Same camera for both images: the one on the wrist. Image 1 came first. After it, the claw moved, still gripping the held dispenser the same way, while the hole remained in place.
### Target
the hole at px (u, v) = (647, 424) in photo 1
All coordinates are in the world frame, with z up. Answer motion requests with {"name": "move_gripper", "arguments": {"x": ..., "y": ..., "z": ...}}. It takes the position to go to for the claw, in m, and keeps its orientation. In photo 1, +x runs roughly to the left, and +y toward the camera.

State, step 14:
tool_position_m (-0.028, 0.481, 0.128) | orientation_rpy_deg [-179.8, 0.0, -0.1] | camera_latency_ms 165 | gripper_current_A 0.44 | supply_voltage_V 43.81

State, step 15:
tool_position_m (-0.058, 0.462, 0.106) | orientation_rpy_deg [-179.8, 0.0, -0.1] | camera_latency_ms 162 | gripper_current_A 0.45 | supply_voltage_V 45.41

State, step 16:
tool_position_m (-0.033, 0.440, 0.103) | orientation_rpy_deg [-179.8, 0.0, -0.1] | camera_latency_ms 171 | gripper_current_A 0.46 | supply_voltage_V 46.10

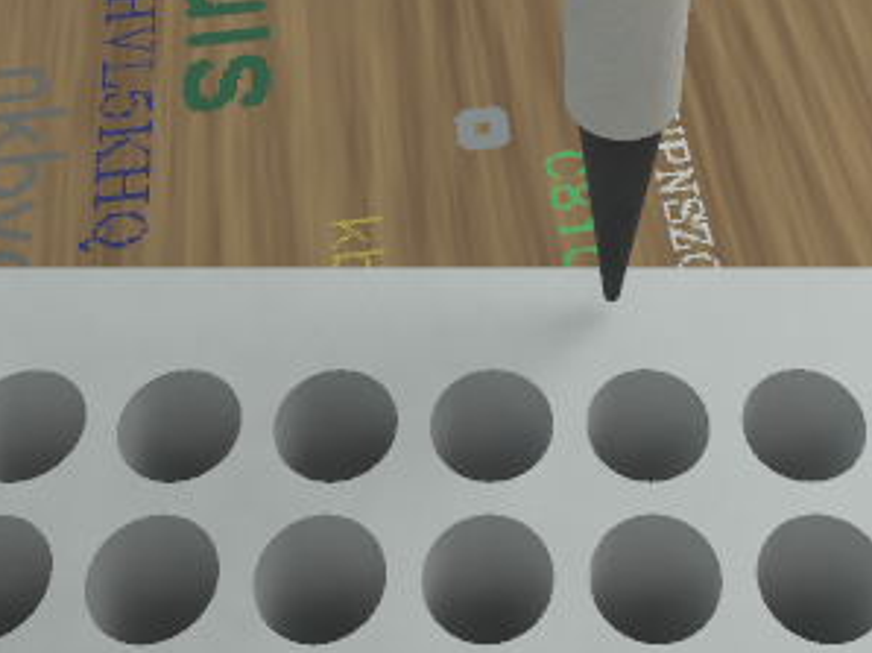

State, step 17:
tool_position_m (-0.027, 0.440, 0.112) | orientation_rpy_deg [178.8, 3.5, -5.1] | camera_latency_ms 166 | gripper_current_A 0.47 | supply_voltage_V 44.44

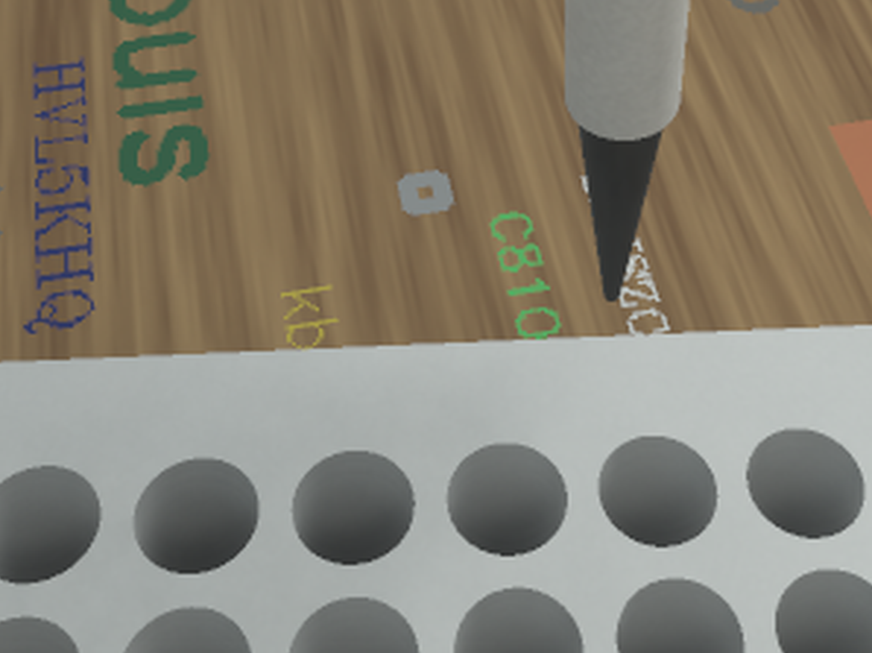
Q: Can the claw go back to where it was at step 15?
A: {"name": "move_gripper", "arguments": {"x": -0.058, "y": 0.462, "z": 0.106}}
